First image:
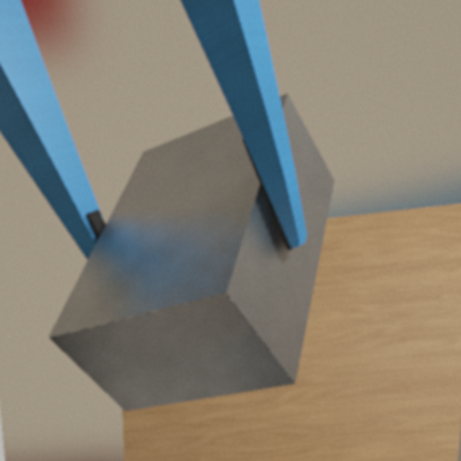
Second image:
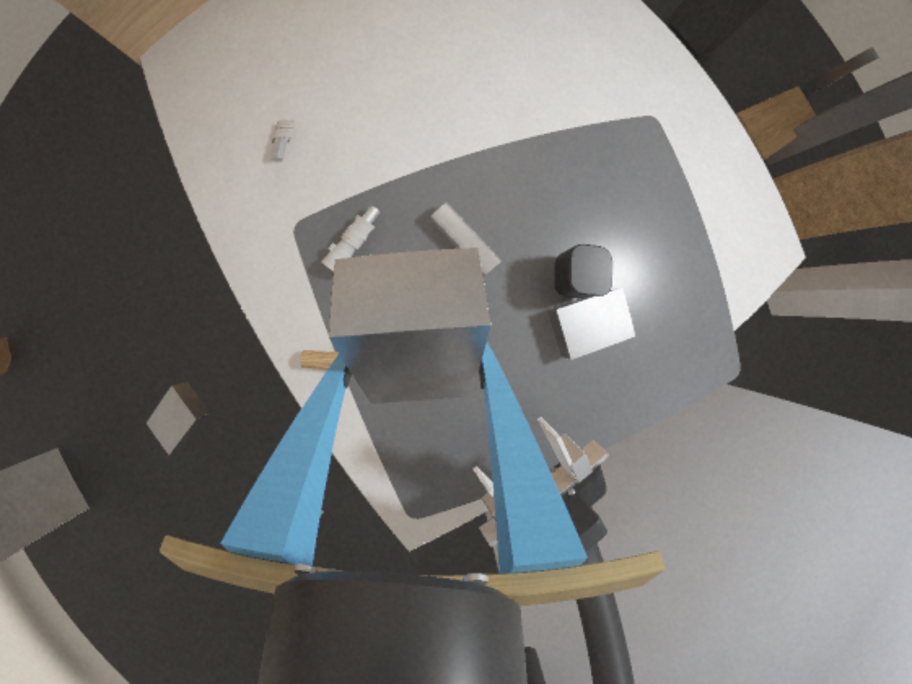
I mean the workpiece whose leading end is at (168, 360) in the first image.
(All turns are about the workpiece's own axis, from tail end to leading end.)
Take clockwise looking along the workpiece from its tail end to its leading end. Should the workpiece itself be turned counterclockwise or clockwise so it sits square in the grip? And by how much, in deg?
5 degrees clockwise
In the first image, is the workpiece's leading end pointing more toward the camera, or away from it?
toward
